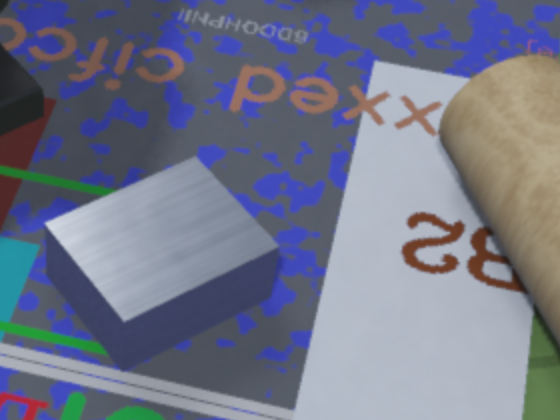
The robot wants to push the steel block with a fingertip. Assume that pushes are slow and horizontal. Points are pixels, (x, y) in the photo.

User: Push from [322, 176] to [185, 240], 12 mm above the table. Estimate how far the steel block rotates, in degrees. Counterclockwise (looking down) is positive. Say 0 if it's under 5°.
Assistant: 0
